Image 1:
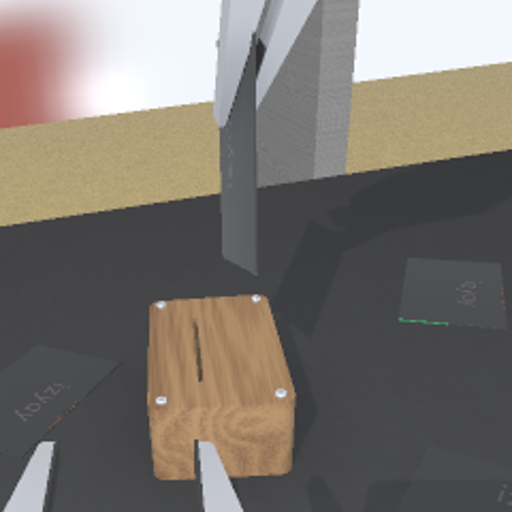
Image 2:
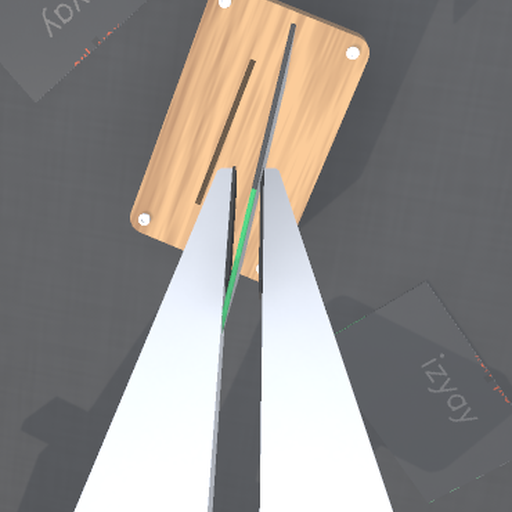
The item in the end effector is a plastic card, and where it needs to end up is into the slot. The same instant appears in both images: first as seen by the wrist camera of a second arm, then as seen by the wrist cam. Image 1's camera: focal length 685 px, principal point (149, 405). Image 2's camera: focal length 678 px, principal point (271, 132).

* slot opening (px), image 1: (197, 347)
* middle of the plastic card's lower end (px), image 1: (238, 265)
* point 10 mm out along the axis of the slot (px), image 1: (196, 326)
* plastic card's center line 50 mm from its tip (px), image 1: (236, 133)
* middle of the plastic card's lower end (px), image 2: (262, 173)
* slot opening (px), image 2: (224, 133)
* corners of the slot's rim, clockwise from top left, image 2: (250, 59), (255, 61), (200, 204), (195, 202)
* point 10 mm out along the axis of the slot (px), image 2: (219, 139)
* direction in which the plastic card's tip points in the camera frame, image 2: [0.00, 0.05, 1.00]
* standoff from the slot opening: 35.7 mm
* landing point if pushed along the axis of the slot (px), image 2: (275, 148)
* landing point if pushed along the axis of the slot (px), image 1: (238, 342)
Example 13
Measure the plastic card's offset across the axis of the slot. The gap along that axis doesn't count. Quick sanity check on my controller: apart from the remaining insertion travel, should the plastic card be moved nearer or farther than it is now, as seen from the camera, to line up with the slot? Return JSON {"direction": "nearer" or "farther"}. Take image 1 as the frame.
{"direction": "nearer"}
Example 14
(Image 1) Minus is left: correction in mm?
-17.9 mm
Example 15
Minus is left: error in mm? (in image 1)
17.9 mm
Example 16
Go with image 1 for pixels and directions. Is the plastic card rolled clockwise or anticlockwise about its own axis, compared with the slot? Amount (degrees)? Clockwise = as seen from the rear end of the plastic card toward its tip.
anticlockwise, 8.8°
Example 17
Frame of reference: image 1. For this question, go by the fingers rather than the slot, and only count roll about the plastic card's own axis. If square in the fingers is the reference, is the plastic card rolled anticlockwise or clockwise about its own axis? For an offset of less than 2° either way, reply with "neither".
clockwise
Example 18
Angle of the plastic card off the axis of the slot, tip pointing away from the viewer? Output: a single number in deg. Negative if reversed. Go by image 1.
-15.0
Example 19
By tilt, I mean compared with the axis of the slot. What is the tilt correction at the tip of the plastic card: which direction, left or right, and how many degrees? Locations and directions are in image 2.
Right, 6.0°
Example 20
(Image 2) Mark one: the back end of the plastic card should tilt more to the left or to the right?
left
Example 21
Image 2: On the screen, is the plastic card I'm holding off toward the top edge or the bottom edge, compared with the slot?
bottom
